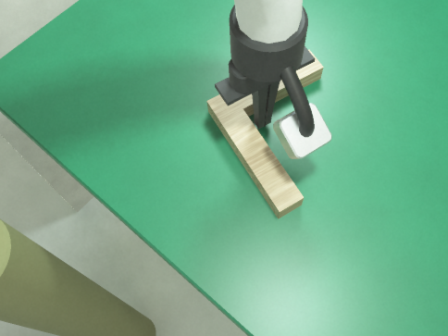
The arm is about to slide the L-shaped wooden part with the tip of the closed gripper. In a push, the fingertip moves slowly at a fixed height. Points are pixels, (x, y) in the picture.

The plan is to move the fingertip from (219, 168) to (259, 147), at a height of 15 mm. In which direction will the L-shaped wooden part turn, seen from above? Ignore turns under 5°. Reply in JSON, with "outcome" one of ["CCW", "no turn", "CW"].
{"outcome": "CCW"}
